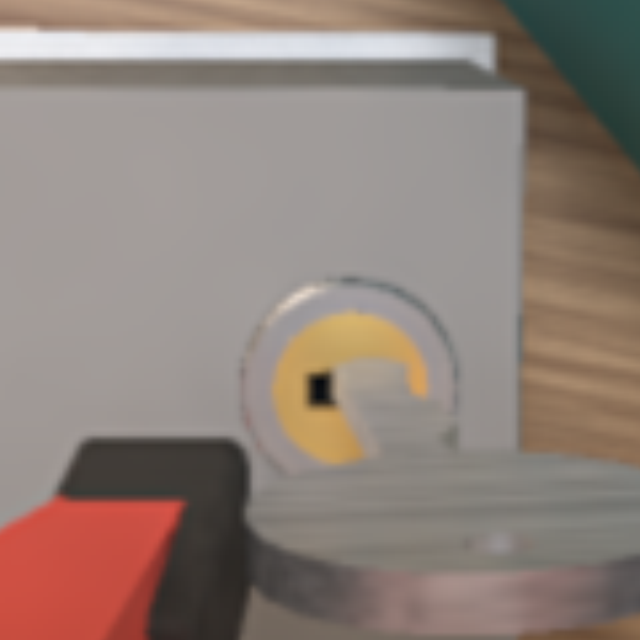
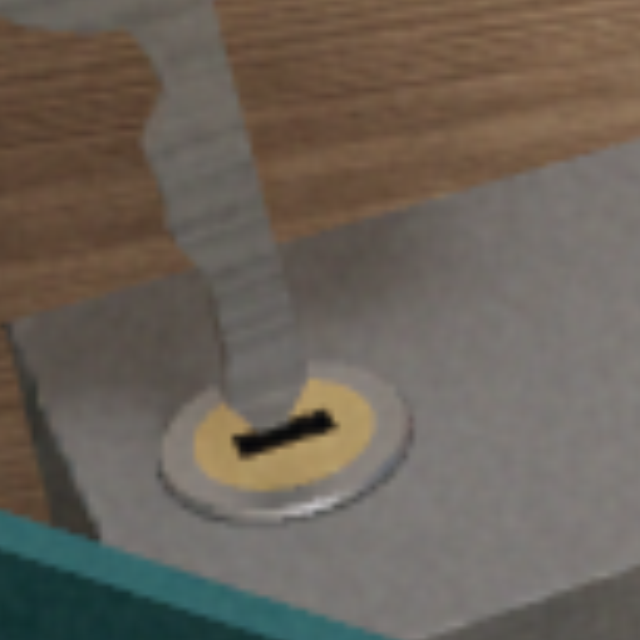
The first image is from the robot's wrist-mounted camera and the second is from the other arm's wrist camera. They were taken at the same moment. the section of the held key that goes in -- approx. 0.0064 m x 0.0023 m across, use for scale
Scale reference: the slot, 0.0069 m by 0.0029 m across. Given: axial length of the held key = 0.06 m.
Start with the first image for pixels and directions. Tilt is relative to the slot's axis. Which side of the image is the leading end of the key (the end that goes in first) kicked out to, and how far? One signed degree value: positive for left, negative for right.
3°

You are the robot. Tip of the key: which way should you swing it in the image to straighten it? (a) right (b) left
a

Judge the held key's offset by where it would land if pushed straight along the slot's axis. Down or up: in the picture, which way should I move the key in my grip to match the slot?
down

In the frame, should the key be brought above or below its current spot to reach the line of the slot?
Below
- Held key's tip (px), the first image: (369, 372)
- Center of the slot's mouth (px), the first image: (350, 389)
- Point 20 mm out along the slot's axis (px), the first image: (370, 447)
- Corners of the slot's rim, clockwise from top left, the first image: (307, 372), (394, 371), (393, 406), (307, 407)
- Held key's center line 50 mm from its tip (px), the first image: (484, 549)
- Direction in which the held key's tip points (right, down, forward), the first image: [-0.18, -0.13, 0.98]
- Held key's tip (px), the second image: (268, 419)
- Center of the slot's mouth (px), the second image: (284, 433)
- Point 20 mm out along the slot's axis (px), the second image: (238, 196)
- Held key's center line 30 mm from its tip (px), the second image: (169, 52)
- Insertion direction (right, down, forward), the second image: [0.02, 0.84, 0.54]
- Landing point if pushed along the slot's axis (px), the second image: (275, 454)
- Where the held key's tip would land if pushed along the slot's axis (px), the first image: (366, 364)
